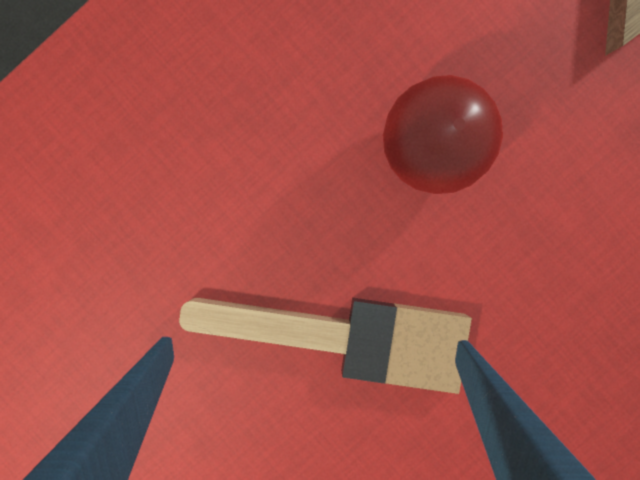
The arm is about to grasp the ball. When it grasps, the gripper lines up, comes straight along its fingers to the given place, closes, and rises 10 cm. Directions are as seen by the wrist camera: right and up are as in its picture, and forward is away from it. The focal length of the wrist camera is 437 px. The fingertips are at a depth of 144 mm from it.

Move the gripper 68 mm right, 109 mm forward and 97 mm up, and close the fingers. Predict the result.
It's held firmly, and lifts cleanly.

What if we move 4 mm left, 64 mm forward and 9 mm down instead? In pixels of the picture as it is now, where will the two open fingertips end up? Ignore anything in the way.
[209, 334] and [405, 336]

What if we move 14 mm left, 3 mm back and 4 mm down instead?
[125, 362] and [415, 365]

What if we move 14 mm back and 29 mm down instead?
[156, 459] and [471, 463]

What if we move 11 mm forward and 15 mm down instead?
[183, 382] and [446, 385]
